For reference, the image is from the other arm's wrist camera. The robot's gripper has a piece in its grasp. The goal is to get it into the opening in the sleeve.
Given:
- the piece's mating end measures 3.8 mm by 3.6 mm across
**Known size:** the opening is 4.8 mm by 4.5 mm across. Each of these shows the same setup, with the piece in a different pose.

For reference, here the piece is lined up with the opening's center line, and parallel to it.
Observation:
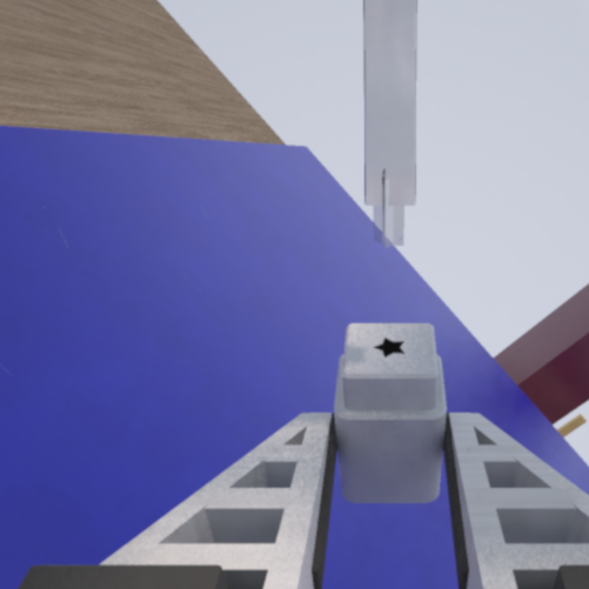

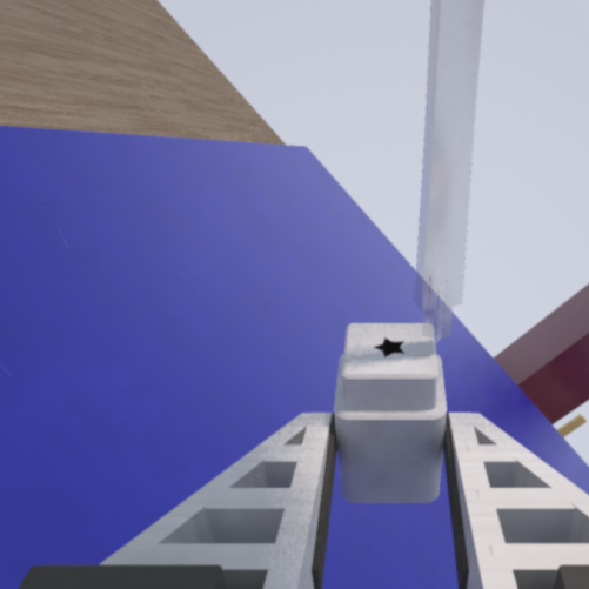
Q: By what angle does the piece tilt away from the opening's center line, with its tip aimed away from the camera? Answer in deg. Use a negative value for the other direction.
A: 0

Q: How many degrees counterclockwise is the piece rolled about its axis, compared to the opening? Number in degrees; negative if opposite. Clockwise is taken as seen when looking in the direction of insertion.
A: 17

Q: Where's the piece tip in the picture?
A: [436, 333]

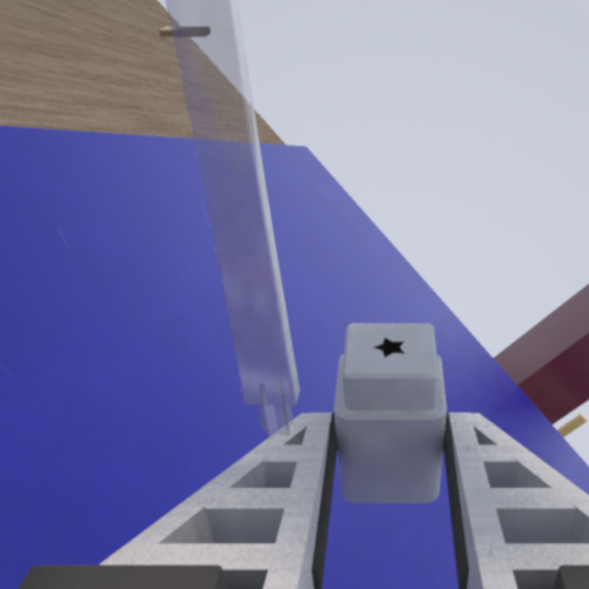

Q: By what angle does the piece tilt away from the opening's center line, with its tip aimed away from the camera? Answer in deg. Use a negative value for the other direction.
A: -2

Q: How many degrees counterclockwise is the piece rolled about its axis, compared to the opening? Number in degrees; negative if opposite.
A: -2

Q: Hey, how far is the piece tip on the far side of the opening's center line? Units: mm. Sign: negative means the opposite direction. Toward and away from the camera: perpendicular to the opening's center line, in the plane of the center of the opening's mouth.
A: -14.8

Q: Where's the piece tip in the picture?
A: [278, 429]

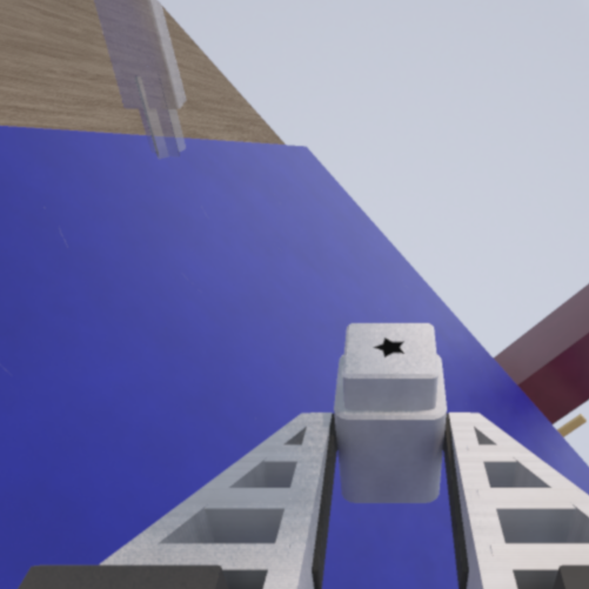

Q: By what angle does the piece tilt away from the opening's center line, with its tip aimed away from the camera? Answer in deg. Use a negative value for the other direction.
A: 4

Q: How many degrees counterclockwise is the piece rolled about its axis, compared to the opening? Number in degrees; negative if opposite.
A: -2

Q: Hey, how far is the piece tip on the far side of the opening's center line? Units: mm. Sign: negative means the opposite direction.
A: 6.2

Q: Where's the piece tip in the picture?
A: [169, 152]

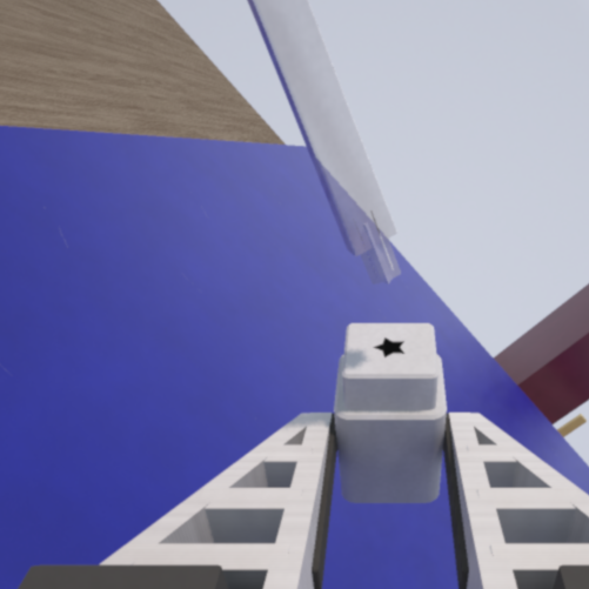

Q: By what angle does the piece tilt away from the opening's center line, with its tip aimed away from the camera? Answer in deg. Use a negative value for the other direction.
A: 1

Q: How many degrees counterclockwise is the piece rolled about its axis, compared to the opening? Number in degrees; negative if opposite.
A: 27

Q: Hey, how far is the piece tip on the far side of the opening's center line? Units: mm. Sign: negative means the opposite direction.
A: -1.6

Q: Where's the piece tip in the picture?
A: [386, 277]

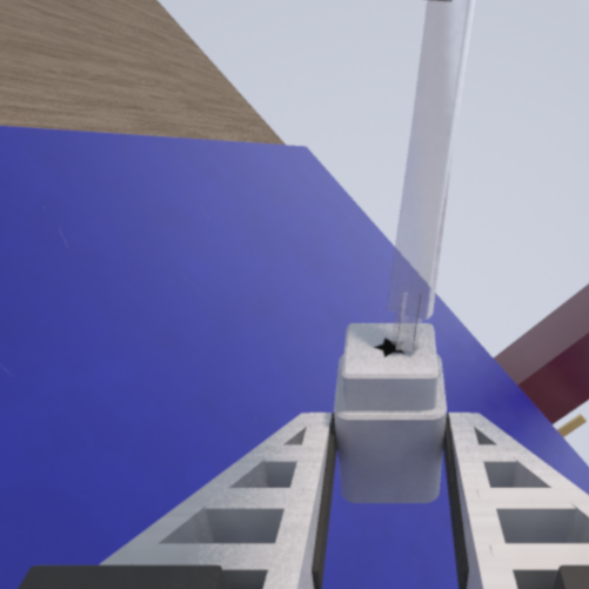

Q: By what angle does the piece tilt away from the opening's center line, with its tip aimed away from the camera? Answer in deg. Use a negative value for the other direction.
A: -13

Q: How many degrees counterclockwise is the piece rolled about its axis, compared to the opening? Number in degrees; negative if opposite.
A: -21

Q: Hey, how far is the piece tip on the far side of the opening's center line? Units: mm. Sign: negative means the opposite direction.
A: -0.6

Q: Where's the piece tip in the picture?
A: [404, 346]

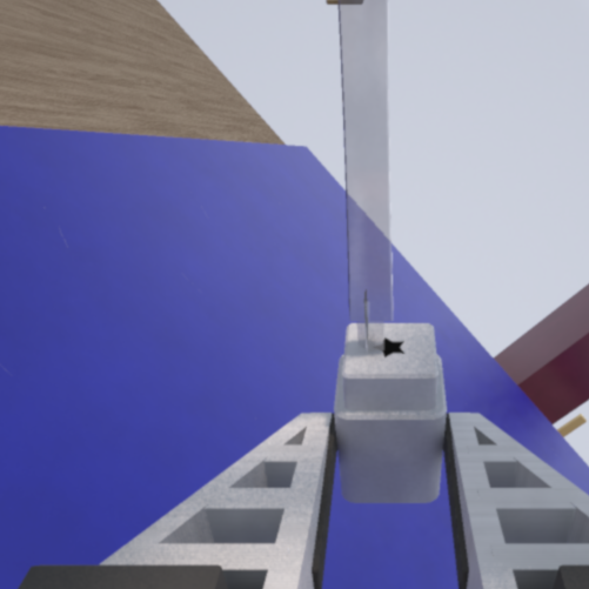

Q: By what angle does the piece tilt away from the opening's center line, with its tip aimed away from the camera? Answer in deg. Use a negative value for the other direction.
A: 0

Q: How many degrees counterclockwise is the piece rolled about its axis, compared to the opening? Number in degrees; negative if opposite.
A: 0

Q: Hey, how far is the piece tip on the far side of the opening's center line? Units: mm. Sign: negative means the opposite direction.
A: 0.2

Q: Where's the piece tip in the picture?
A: [372, 345]

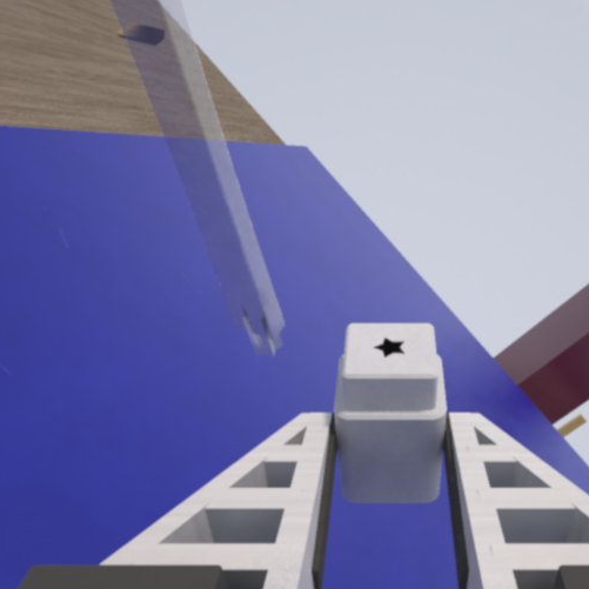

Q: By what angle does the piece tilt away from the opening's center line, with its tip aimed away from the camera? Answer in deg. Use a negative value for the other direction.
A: 17

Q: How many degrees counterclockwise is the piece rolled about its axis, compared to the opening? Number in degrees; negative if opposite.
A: -24

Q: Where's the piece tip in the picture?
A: [268, 348]
